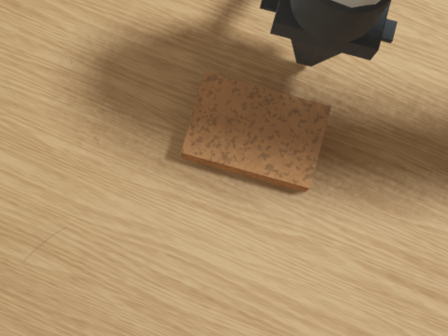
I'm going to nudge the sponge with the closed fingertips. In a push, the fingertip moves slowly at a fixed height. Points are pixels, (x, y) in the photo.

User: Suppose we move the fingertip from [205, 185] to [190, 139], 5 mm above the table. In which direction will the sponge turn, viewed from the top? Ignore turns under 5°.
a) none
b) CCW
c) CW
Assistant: c
